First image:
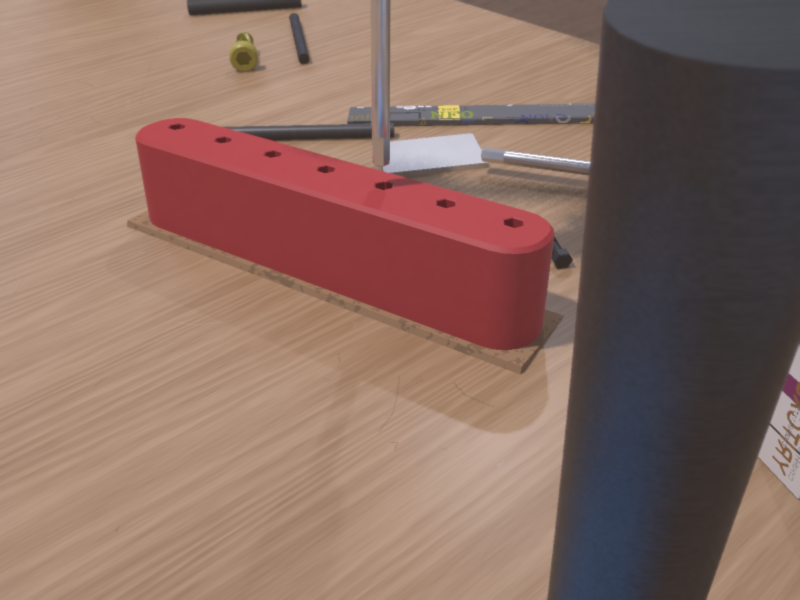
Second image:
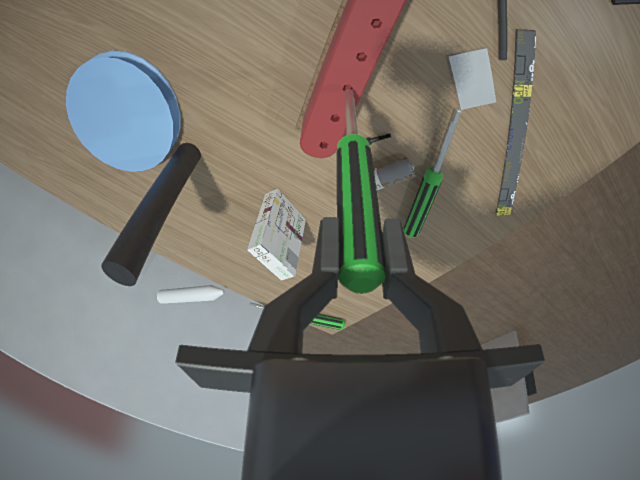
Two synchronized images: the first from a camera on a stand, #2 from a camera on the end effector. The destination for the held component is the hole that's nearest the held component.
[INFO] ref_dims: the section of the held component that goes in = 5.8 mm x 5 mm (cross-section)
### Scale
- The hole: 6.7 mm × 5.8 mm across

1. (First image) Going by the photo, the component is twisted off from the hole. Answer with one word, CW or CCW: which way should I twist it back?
CW
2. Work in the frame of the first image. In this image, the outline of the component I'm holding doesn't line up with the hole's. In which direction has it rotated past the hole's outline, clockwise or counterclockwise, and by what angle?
Counterclockwise, 19°.
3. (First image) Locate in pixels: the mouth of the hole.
x=383, y=185
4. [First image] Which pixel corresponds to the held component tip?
x=381, y=163
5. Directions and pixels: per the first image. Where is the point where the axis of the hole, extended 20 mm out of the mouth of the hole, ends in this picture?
x=383, y=127
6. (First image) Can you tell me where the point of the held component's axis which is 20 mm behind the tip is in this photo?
x=380, y=104
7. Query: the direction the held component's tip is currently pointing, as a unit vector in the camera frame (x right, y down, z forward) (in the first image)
[-0.01, 0.84, 0.54]
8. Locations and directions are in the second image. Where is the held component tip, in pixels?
x=348, y=92
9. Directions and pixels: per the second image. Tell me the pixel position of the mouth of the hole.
x=347, y=89
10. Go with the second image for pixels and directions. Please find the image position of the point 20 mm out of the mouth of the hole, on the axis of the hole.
x=348, y=102
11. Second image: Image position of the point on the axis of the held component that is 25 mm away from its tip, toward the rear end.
x=350, y=110
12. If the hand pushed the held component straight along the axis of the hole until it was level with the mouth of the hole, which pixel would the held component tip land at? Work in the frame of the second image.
x=348, y=87
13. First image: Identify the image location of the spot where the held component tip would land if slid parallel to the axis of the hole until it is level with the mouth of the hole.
x=381, y=184
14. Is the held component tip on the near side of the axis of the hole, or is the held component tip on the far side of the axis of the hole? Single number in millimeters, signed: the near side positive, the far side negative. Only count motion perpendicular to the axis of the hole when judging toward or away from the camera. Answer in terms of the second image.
1
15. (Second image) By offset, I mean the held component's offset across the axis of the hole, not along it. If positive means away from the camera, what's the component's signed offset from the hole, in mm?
-1 mm
